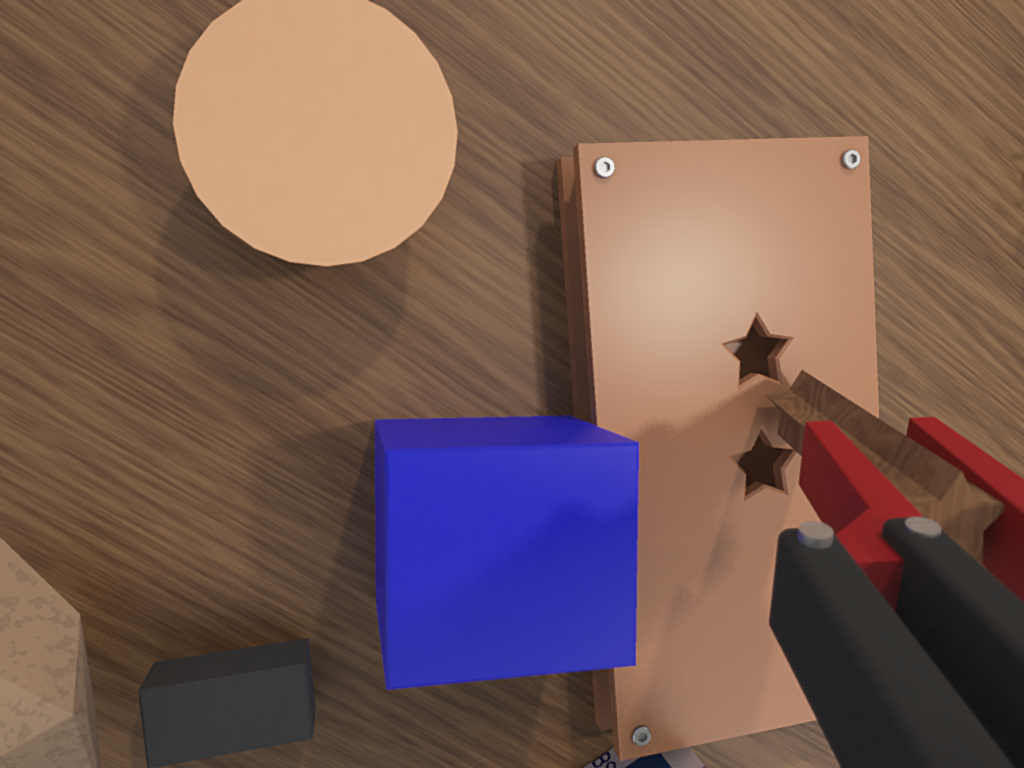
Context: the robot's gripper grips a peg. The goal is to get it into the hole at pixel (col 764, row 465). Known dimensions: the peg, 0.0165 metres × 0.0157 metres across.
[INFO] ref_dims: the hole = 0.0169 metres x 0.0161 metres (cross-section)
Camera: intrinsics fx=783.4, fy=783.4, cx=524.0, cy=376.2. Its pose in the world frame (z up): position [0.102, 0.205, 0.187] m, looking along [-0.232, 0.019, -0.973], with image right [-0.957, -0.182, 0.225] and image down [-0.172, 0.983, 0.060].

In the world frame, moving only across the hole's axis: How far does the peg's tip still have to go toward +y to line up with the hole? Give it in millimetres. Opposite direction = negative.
+16

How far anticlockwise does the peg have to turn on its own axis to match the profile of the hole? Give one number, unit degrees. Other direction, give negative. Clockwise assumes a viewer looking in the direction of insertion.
+1

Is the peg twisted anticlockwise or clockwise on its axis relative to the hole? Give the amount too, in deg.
1° clockwise

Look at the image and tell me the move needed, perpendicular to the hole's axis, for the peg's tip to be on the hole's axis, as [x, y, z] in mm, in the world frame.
[3.8, 15.7, 0.0]

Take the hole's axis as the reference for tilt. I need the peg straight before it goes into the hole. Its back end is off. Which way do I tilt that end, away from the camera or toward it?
Away from the camera.

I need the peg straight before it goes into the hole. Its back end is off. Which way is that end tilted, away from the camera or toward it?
Toward the camera.

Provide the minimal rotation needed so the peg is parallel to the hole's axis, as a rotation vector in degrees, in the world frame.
[13, -9, 0]

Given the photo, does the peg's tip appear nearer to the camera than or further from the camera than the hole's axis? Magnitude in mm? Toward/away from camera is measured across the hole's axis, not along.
3 mm further

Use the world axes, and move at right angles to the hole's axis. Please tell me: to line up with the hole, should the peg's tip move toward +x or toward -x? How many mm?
4 mm +x

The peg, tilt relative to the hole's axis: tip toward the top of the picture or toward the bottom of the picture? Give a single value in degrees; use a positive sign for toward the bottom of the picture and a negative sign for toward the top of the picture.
-13

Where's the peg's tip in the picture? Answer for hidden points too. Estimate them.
(799,404)

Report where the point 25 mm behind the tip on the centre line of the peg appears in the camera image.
(845,439)

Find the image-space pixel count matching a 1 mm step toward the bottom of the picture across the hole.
4.2

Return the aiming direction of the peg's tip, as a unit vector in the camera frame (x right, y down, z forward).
[-0.03, -0.25, 0.97]

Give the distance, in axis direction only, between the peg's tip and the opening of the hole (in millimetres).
4

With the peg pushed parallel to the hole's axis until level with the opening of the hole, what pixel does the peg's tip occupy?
(790,403)
